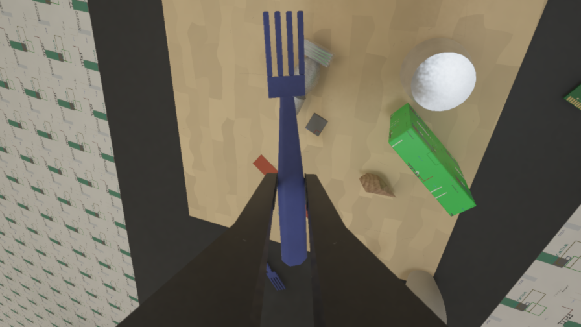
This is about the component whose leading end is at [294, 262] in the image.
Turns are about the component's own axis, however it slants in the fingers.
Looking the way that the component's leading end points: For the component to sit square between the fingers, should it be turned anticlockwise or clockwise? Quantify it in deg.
14° clockwise
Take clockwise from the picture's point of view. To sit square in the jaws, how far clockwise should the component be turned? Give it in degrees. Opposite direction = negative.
+14
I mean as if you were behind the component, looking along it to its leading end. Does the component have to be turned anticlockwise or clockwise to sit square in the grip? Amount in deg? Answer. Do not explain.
14° clockwise
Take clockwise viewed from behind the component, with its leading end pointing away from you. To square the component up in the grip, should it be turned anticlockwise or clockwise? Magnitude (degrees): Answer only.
14° clockwise
